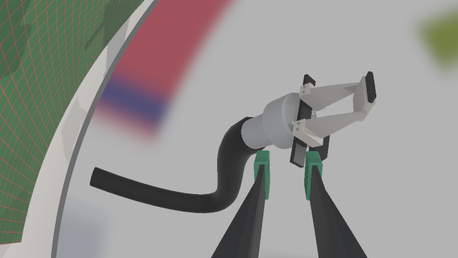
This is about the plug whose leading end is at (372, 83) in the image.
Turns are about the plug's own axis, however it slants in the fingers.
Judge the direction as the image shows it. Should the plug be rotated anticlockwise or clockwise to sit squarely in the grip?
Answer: clockwise

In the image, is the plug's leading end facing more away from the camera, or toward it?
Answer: toward

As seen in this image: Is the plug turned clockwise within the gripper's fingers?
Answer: no
